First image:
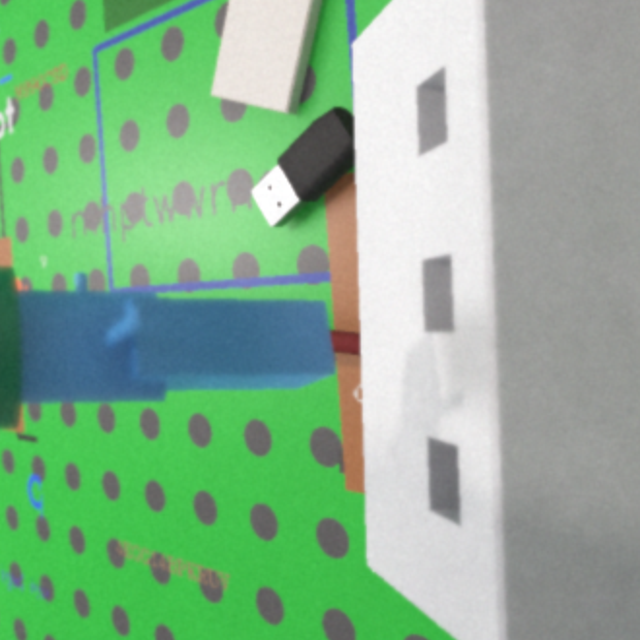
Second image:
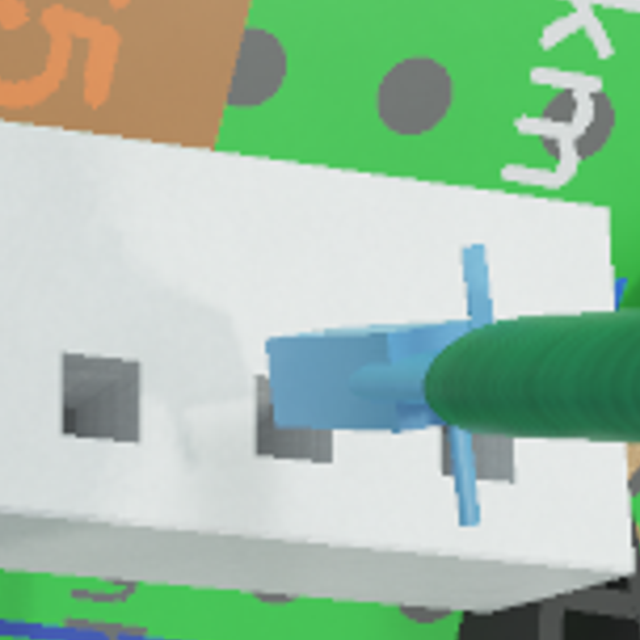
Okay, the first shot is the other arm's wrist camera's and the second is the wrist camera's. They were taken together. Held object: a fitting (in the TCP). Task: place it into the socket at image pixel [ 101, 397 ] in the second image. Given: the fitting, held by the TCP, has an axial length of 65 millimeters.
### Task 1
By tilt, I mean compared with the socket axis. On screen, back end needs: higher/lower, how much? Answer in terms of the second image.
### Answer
Higher, 15.6°
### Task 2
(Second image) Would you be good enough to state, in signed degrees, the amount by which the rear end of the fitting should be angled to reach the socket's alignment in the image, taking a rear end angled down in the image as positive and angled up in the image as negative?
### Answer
-15.6°
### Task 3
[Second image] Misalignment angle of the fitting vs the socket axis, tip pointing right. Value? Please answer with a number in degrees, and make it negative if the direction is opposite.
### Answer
-0.1
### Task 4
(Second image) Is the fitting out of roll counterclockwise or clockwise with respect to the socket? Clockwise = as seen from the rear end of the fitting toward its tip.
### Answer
counterclockwise
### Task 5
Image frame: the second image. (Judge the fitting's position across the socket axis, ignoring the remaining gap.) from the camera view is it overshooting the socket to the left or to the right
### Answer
to the right
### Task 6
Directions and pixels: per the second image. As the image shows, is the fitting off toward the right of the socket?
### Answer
Yes
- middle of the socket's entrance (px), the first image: [443, 479]
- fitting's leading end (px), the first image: [312, 345]
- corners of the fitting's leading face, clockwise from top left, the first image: [290, 320], [326, 300], [337, 374], [299, 388]
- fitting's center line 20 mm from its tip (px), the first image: [84, 345]
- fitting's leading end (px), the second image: [308, 376]
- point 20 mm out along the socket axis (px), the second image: [217, 316]
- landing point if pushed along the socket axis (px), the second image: [241, 414]
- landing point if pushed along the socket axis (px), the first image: [439, 344]
